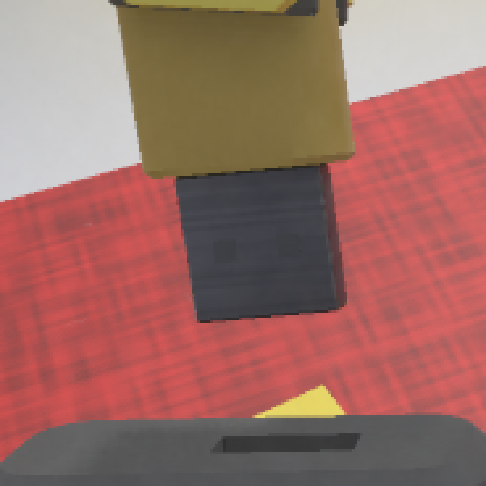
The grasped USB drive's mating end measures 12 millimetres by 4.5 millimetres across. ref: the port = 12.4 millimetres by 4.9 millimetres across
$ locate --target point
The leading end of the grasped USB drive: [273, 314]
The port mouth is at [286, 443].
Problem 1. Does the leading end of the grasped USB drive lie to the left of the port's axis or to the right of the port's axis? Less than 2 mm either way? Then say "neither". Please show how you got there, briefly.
Tip at [273, 314], port at [286, 443]
Gap along the axis ≈ 11.4 mm
Pushed straight in, it lands at [286, 443]
Its miss has a component of 0.6 px to the left
Scale that way ≈ 11.72 px/mm
Offset = 0.6 / 11.72 = 0.1 mm
=> neither
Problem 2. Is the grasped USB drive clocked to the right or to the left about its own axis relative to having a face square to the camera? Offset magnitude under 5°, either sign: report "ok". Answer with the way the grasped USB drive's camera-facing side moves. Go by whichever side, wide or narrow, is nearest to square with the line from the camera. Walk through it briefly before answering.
Across its tip, its midline runs from [203, 320] to [343, 308]
Square to the camera, that would run from [200, 322] to [344, 306]
So it's rolled about 14° to the left
=> Left
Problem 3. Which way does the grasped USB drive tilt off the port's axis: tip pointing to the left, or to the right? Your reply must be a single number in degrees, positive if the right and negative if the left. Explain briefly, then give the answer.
Tip at [273, 314]
20 mm back along its center line: [237, 68]
If it were straight, that would be at [249, 68]
The difference has a component of 12.2 px to the left
At about 12.76 px/mm, that's 12.2 / 12.76 = 1.0 mm
Its back end leans asin(1.0 / 20) = 3° that way, so its tip points to the right
=> 3
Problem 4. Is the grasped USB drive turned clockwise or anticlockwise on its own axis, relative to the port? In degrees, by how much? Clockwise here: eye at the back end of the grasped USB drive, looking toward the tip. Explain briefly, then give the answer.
Across its tip, its midline runs from [203, 320] to [343, 308]
Matched to the port, that would run from [203, 320] to [344, 308]
So it's rolled about 0°
=> 0°
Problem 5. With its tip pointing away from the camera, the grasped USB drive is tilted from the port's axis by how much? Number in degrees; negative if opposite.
-6
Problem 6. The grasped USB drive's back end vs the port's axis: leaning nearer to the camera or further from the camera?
Further
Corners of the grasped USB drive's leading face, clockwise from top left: [196, 324], [210, 317], [348, 304], [339, 311]
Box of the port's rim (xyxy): [208, 433, 361, 453]
